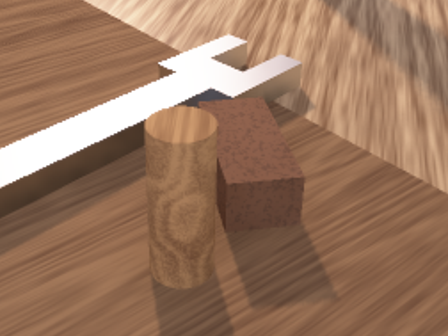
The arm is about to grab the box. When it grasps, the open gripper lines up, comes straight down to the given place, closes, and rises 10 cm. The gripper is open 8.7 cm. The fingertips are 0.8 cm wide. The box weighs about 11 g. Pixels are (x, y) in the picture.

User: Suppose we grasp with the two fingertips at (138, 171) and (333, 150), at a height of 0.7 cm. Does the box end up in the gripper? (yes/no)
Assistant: yes
